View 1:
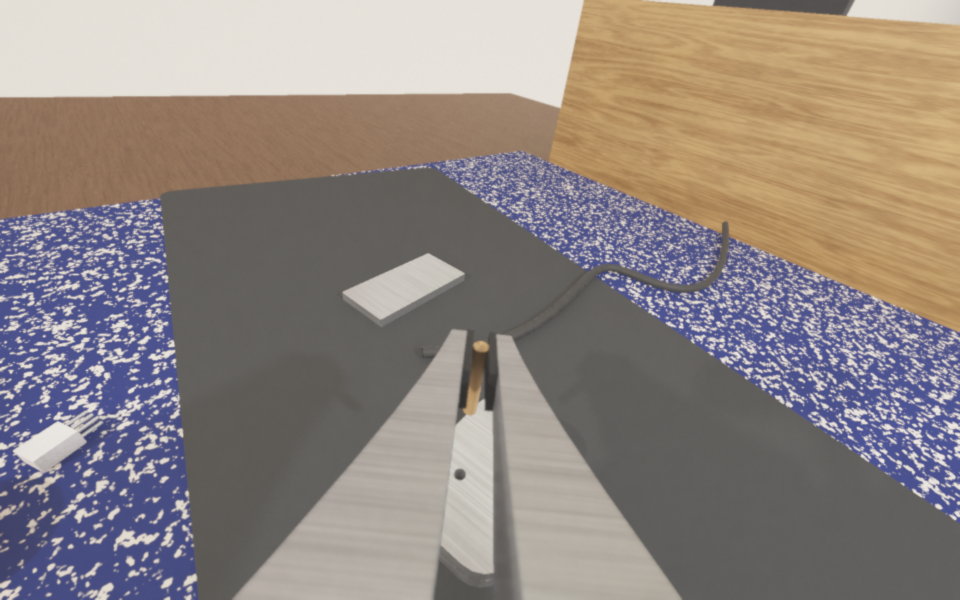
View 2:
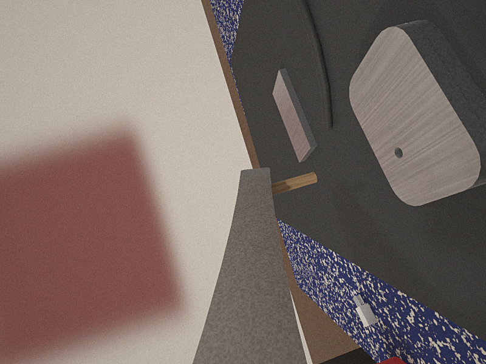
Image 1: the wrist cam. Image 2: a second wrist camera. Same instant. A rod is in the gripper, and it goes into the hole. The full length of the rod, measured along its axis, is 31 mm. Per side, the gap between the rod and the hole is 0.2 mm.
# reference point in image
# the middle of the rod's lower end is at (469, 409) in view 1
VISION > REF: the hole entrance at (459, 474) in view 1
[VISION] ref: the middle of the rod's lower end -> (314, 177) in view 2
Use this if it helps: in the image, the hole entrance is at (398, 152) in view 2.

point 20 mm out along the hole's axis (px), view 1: (464, 446)
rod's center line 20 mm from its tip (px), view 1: (476, 370)
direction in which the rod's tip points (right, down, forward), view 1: [-0.13, 0.80, 0.59]
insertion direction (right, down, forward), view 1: [-0.11, 0.80, 0.59]
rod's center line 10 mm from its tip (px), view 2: (293, 183)
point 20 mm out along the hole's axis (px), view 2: (359, 164)
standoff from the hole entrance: 41 mm
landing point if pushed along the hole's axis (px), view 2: (397, 151)
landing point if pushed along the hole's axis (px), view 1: (460, 472)

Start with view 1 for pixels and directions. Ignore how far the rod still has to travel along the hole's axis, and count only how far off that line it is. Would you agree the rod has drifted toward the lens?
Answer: No

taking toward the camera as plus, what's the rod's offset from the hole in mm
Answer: -1 mm

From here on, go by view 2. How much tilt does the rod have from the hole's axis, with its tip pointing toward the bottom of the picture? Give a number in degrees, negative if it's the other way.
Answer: 1

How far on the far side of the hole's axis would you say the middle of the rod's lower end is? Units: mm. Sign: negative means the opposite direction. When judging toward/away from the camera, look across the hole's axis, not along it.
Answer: 1

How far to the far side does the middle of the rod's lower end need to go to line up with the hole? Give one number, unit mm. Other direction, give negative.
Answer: -1
